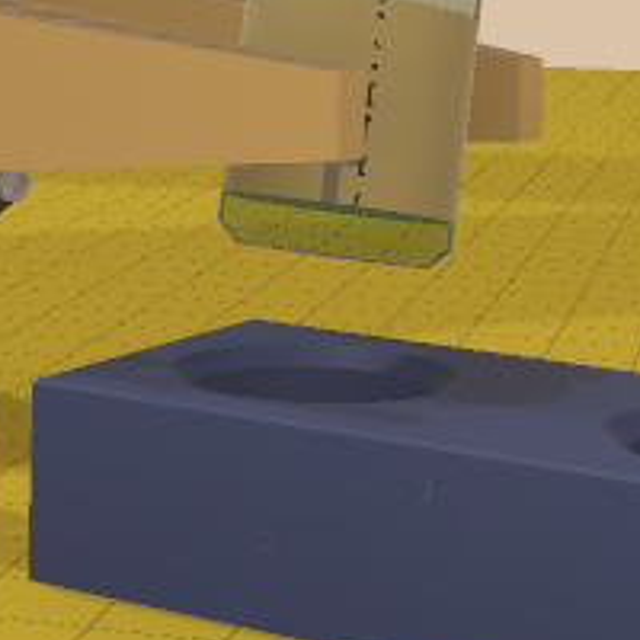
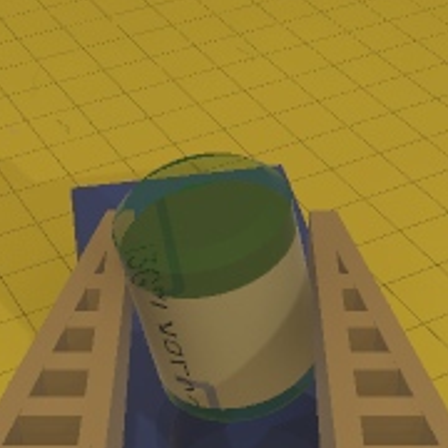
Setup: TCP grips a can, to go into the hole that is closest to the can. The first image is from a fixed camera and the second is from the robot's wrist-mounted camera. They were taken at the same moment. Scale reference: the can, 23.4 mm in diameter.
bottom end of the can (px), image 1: [331, 255]
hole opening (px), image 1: [314, 371]
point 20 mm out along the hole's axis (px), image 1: [318, 169]
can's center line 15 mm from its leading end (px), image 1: [350, 105]
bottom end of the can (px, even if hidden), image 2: [243, 367]
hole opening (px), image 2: [253, 427]
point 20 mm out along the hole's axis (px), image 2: [255, 326]
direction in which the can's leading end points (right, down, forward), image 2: [0.20, 0.76, 0.62]
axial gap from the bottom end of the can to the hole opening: 11 mm
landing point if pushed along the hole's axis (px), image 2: [243, 424]
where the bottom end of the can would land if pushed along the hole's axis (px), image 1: [329, 370]
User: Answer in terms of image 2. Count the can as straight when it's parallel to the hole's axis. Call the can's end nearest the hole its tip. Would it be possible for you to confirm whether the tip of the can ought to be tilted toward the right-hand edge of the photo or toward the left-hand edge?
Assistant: It ought to be tilted toward the left-hand edge.
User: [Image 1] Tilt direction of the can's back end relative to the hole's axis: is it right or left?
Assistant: right
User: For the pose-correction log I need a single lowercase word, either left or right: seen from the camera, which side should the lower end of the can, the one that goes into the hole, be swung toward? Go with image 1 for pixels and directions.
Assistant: right
